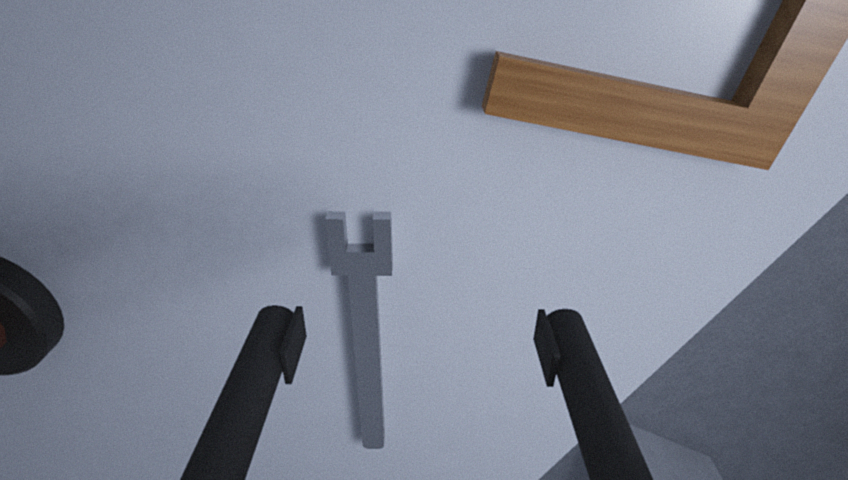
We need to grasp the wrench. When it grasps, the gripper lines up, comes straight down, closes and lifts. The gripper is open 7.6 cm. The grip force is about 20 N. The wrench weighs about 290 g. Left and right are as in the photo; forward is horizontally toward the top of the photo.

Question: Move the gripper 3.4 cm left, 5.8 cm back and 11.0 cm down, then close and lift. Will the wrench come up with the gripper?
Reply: No

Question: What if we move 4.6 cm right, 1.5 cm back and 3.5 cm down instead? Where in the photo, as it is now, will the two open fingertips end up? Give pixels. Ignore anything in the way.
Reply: [440, 294] and [626, 296]

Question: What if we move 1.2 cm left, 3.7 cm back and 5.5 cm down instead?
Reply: [315, 305] and [478, 307]

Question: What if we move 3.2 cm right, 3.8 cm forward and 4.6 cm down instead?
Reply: [406, 161] and [609, 163]

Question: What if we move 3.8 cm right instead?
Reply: [421, 321] and [651, 323]

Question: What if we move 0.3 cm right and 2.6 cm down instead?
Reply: [329, 275] and [530, 277]

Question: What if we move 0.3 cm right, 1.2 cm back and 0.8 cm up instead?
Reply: [315, 364] and [546, 367]

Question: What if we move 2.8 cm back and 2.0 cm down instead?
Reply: [325, 343] and [516, 345]

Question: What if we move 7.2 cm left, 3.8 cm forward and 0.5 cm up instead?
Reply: [29, 227] and [299, 231]
